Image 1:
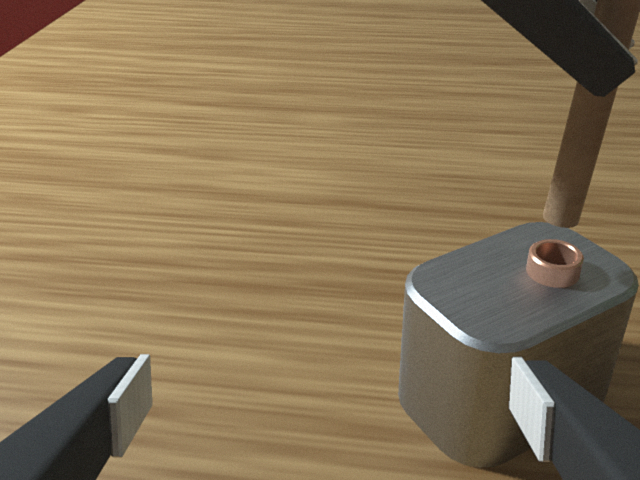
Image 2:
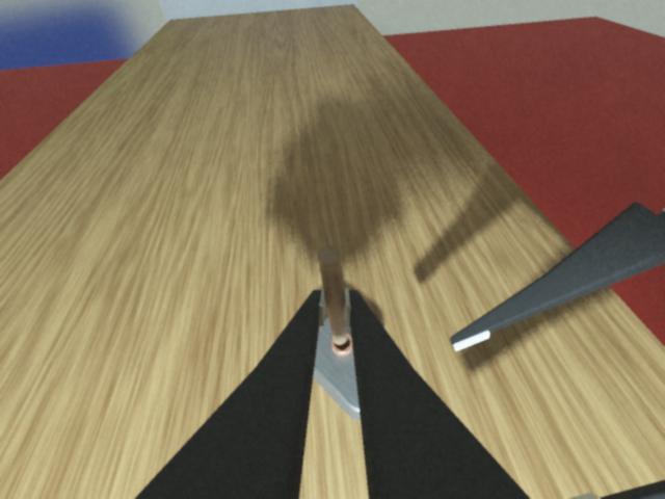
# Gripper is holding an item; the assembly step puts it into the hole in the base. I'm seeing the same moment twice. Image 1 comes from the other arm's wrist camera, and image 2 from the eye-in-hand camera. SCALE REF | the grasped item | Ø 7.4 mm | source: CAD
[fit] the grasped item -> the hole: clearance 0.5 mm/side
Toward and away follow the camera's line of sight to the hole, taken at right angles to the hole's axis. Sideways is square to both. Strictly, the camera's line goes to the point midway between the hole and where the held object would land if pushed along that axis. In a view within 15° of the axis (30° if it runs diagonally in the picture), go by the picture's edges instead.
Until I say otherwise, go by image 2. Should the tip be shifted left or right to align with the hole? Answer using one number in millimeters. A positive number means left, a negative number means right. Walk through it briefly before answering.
Tip at [339, 337], hole at [342, 341]
Gap along the axis ≈ 8.0 mm
Pushed straight in, it lands at [339, 342]
Its miss has a component of 2.2 px left
Scale that way ≈ 1.91 px/mm
Offset = 2.2 / 1.91 = 1.2 mm
Answer: -1.2

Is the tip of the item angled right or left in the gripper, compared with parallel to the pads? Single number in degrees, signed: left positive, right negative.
-4

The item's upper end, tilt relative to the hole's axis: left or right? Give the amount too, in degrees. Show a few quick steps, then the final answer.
Tip at [339, 337]
50 mm back along its center line: [332, 280]
If it were straight, that would be at [337, 287]
The difference has a component of 4.9 px left
At about 2.83 px/mm, that's 4.9 / 2.83 = 1.7 mm
Its upper end leans asin(1.7 / 50) = 2° that way, so its tip points right
Answer: left, 2 deg

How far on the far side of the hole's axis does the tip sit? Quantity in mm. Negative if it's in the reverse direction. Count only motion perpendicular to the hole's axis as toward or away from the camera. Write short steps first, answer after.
Image 2: tip at [339, 337], hole at [342, 341]
Image 1: tip at [560, 218], hole at [556, 252]
Let g be the gap along the axis, d the offset away from image 2's camera, and s the offset to the right in image 2
s ≈ -1.2 mm
In image 2 it looks 2.1 mm out along the axis: 0.32 g + 0.95 d + 0.01 s = 2.1
In image 1 it looks 7.3 mm out along the axis: 0.83 g + 0.06 d - 0.55 s = 7.3
Solving: g = 8.0 mm, d = -0.5 mm
Answer: -0.5

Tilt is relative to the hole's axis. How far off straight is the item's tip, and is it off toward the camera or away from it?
3°, toward the camera

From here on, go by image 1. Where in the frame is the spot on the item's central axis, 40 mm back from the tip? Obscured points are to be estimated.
[612, 29]

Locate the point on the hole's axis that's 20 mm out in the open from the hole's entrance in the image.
[573, 171]

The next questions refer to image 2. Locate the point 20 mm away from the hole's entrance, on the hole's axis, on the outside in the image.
[341, 327]

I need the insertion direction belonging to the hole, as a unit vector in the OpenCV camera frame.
[0.04, 0.62, 0.78]

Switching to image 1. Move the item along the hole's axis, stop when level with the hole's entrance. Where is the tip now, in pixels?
[554, 249]

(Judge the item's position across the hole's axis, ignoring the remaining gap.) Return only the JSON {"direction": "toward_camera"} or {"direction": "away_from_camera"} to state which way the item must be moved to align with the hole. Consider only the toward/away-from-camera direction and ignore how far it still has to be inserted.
{"direction": "toward_camera"}

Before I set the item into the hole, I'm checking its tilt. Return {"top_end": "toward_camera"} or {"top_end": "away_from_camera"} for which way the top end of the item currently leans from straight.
{"top_end": "away_from_camera"}
